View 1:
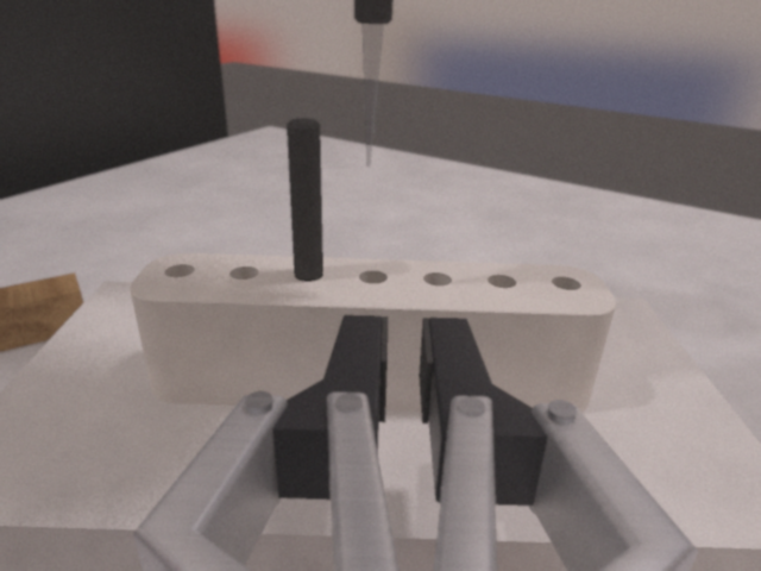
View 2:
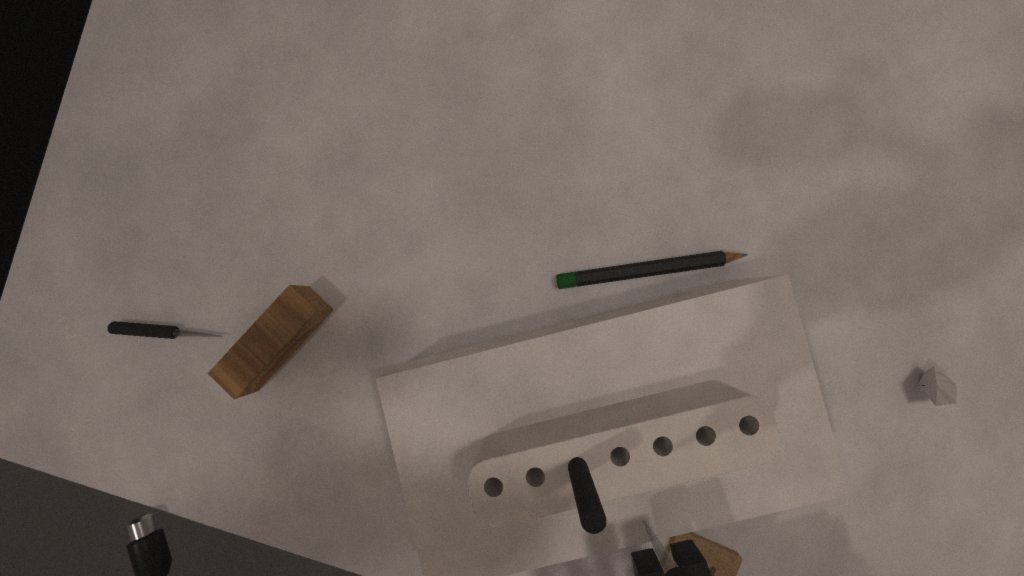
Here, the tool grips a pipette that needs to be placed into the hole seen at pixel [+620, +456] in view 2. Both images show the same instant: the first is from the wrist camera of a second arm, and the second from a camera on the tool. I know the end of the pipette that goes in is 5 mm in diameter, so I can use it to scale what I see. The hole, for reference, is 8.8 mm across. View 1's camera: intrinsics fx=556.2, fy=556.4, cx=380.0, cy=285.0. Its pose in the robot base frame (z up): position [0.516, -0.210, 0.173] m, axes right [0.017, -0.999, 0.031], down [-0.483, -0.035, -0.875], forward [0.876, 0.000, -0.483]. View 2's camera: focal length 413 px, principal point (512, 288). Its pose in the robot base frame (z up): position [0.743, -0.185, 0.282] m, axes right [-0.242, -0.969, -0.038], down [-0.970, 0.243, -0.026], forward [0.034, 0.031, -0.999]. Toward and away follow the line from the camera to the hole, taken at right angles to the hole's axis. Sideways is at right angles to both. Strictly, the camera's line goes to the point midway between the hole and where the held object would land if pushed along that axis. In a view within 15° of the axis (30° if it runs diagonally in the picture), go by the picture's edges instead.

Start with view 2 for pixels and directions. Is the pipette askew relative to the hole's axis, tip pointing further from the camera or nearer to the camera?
Further
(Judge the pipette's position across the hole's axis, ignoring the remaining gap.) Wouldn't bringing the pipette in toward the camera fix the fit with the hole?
Yes
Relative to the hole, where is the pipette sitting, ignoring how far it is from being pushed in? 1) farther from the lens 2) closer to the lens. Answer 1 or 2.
1
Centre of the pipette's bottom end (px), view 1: (368, 166)
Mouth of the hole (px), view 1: (373, 277)
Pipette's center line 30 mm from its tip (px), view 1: (372, 39)
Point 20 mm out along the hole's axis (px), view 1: (374, 215)
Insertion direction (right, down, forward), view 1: [-0.03, 0.88, 0.48]
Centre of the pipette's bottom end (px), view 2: (643, 520)
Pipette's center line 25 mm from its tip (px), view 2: (667, 563)
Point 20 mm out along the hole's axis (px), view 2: (631, 475)
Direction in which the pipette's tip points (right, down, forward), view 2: [0.04, 0.06, 1.00]
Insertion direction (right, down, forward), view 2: [0.04, 0.03, 1.00]
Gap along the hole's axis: 36.6 mm
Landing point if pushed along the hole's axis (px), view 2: (620, 476)
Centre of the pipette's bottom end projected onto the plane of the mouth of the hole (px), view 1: (365, 290)
